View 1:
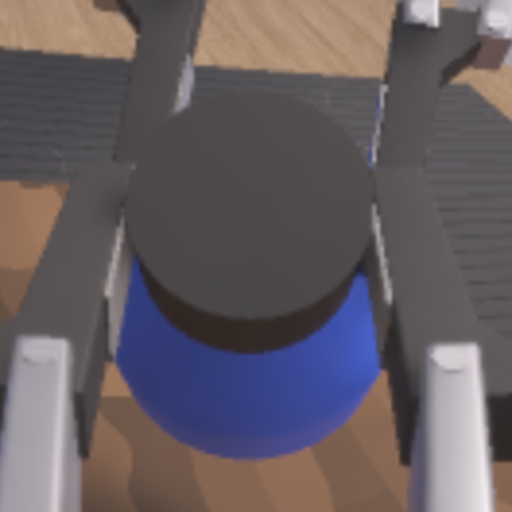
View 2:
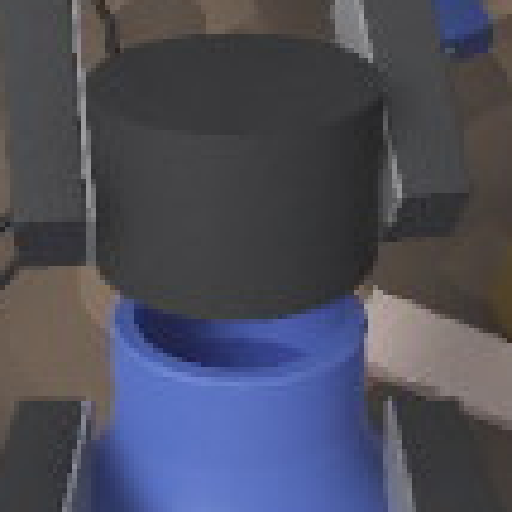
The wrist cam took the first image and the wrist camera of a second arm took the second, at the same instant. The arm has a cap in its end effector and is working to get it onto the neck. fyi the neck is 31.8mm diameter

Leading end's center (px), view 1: (248, 249)
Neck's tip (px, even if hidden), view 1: (252, 224)
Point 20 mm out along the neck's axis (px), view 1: (253, 180)
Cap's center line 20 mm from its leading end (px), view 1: (250, 206)
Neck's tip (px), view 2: (239, 312)
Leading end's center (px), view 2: (235, 251)
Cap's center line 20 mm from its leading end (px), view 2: (234, 101)
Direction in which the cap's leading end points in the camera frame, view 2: [0.01, 0.95, 0.32]
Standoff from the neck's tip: 5.2 mm
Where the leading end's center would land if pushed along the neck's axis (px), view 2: (235, 288)
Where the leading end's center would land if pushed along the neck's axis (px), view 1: (248, 259)
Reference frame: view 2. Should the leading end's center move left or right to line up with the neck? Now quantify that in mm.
Right, 0.5 mm
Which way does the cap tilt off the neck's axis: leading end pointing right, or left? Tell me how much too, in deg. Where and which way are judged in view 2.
Right, 0.4 degrees
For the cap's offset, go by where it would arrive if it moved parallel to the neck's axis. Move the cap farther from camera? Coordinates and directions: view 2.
No
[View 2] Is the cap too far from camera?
Yes
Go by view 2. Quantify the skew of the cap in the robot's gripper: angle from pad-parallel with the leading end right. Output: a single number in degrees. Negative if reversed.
0.4
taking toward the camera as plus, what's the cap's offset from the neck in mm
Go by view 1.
+6.3 mm
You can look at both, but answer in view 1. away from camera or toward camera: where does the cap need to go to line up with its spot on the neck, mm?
away from camera, 6.3 mm
